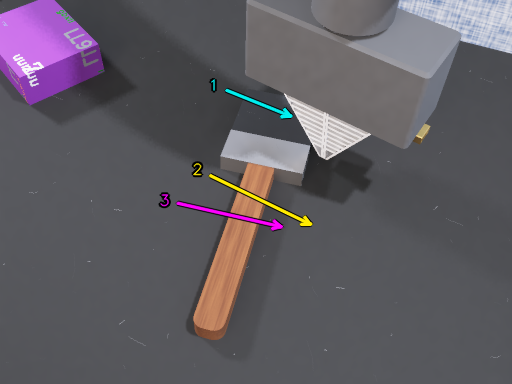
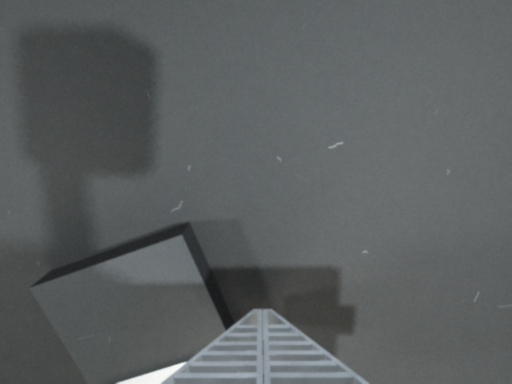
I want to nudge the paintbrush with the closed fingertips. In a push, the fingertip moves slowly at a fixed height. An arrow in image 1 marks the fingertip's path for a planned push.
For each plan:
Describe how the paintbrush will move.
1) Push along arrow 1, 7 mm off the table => It slides, and turns clockwise by about 20° (seen from above).
